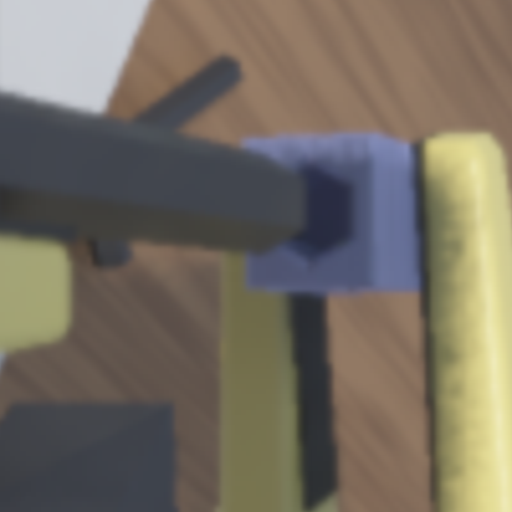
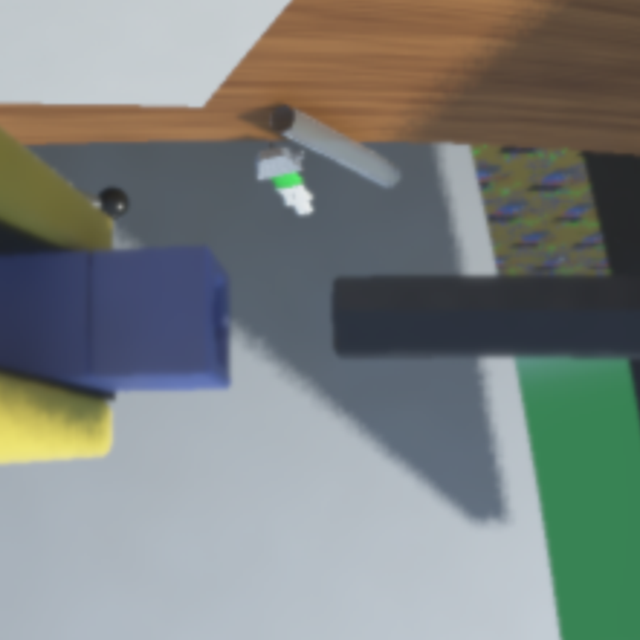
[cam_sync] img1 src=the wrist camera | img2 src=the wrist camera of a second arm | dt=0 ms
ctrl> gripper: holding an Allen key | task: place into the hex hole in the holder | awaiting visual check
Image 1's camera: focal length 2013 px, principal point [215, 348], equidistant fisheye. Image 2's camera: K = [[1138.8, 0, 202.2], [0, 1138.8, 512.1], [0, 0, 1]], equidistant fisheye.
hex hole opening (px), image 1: [307, 211]
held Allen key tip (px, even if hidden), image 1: [264, 204]
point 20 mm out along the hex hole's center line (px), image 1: [226, 197]
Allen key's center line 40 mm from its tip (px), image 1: [54, 168]
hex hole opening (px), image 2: [221, 320]
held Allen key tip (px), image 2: [334, 318]
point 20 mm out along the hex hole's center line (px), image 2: [426, 317]
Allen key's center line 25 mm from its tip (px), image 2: [590, 317]
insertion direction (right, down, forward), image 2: [-0.98, 0.00, 0.17]
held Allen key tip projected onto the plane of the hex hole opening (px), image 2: [221, 320]
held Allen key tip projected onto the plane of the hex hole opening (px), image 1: [307, 211]
